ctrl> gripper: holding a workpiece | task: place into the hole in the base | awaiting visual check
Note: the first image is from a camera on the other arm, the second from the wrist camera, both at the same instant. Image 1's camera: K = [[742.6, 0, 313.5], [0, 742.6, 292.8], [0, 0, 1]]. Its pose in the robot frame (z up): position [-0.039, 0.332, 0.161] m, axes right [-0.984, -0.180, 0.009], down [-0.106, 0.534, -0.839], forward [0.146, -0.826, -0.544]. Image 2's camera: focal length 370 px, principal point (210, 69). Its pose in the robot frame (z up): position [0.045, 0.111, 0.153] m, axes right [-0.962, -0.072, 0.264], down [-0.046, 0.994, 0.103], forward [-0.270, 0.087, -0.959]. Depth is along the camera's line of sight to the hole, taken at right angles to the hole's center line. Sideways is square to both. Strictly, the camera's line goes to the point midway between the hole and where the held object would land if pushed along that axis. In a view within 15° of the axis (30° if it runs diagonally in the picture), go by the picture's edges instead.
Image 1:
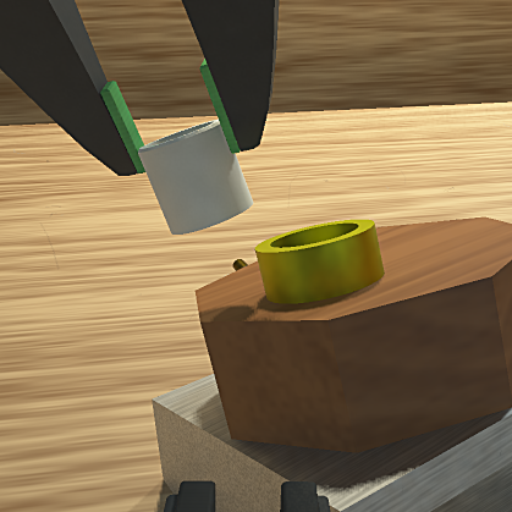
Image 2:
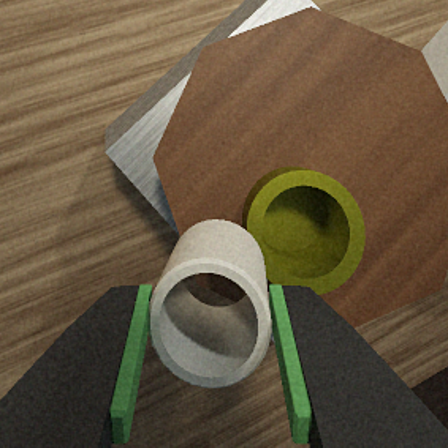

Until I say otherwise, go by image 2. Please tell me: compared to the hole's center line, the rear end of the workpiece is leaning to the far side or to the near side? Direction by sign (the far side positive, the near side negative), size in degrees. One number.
3
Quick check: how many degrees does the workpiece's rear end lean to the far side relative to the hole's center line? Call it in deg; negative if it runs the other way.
3
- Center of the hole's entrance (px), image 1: (314, 234)
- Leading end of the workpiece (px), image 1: (212, 217)
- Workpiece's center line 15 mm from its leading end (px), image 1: (190, 162)
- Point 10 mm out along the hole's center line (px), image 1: (306, 197)
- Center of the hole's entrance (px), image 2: (305, 231)
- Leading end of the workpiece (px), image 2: (217, 267)
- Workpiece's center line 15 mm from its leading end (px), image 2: (211, 301)
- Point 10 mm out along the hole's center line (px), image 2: (316, 241)
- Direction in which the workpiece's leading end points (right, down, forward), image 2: [0.09, 0.08, 0.99]
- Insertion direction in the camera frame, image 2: [0.00, 0.18, 0.98]
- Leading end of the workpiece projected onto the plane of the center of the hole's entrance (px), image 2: (216, 254)
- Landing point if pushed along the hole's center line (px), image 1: (222, 255)
